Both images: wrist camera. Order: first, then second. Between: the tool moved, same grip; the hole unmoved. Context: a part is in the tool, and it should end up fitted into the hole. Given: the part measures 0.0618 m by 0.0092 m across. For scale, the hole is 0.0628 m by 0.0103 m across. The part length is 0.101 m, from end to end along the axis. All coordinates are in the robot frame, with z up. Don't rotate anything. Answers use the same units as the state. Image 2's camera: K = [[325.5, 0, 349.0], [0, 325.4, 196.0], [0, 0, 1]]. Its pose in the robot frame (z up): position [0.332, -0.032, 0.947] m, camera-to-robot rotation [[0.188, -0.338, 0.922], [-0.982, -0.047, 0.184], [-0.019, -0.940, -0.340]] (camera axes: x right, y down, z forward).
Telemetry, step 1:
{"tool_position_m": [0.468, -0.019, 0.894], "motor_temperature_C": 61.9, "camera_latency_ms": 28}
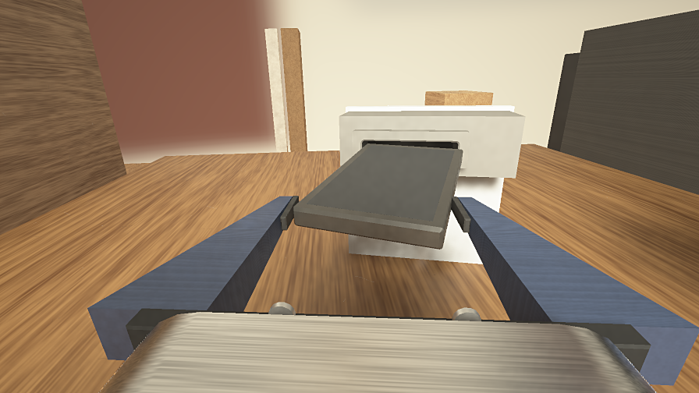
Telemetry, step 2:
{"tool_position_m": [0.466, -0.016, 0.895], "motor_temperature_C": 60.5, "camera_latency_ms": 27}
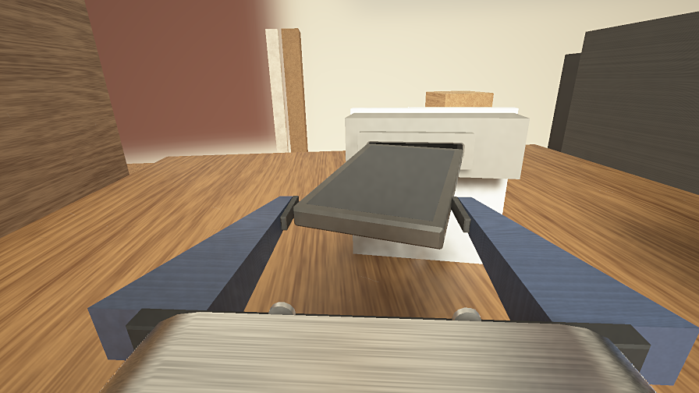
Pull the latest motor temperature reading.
60.5 C

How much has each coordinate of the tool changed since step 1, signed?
[-0.002, 0.003, 0.001]
